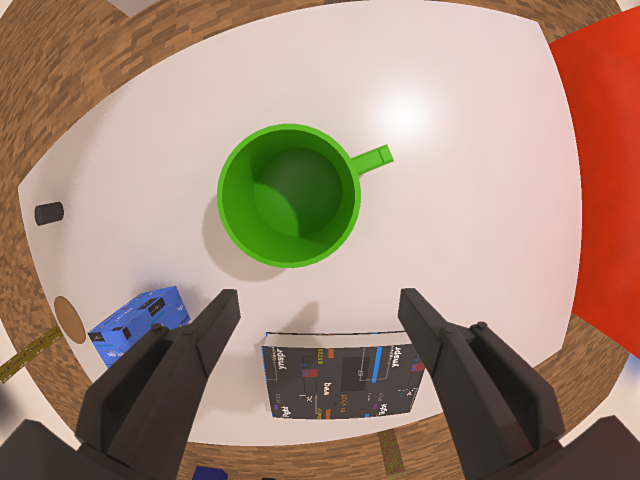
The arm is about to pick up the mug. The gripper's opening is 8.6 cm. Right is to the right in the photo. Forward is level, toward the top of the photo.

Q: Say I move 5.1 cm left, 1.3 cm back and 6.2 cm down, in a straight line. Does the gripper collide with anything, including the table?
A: No.

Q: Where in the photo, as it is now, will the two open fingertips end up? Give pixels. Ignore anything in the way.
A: (205, 280) and (308, 283)

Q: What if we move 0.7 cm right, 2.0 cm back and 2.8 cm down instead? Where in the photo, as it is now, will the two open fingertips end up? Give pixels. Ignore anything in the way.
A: (265, 311) and (394, 309)

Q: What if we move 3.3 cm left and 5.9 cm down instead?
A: (220, 267) and (331, 268)
